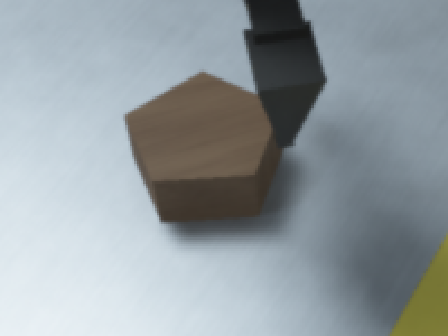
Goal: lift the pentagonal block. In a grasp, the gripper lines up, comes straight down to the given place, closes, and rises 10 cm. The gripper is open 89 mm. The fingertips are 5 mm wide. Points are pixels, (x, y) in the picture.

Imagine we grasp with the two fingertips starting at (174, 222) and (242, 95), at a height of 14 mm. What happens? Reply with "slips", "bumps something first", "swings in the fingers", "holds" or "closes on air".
holds
